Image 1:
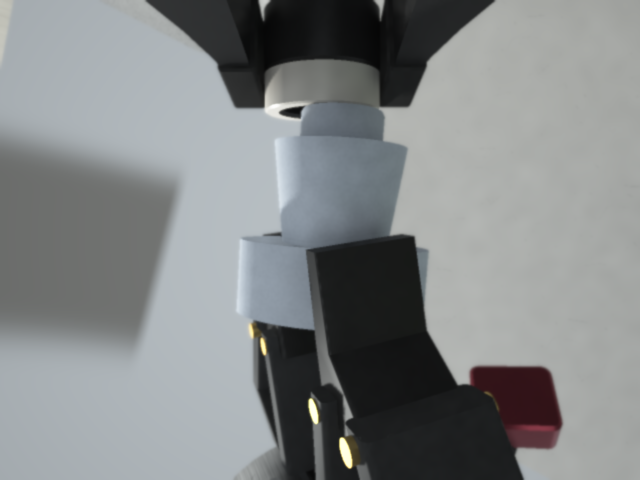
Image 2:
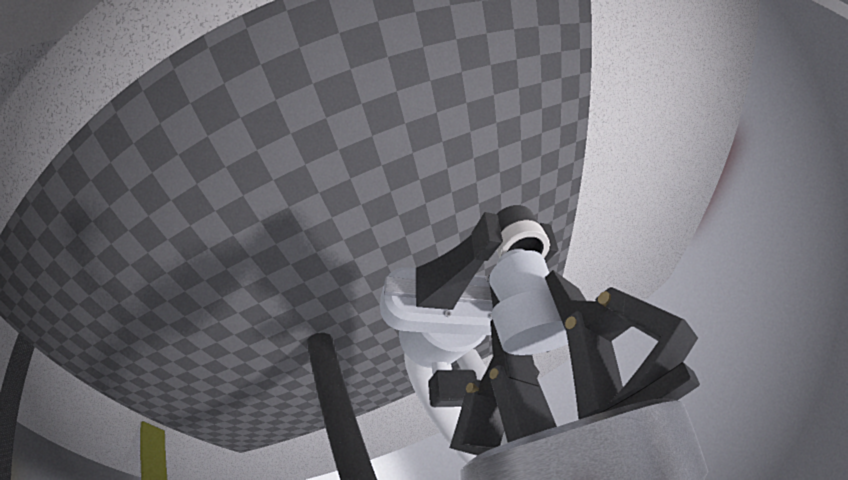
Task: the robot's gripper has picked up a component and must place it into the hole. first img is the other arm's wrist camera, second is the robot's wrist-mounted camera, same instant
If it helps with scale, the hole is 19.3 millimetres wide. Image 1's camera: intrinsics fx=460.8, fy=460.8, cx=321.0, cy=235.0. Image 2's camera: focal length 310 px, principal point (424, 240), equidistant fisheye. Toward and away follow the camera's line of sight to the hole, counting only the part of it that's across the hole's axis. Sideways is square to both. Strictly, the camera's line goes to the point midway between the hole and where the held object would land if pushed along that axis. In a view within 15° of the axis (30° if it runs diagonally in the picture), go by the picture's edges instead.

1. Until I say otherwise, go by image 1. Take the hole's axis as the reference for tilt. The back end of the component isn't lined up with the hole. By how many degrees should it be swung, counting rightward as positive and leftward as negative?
+4°
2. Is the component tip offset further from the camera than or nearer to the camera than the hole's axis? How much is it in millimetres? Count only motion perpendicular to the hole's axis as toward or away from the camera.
6.9 mm nearer
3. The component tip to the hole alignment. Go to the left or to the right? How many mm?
4.9 mm left
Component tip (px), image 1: (343, 111)
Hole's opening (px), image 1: (322, 113)
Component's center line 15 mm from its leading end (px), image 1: (338, 177)
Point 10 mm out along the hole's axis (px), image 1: (322, 154)
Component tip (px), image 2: (512, 261)
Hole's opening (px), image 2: (525, 252)
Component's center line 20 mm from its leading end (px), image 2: (526, 291)
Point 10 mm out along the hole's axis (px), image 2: (531, 265)
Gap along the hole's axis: 0.8 mm
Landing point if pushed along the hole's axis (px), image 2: (512, 260)
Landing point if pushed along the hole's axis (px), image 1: (343, 107)
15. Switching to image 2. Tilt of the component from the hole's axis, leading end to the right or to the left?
Left
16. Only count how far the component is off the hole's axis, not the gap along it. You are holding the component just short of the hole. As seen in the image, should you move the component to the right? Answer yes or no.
Yes
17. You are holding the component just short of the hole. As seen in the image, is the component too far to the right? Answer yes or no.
No
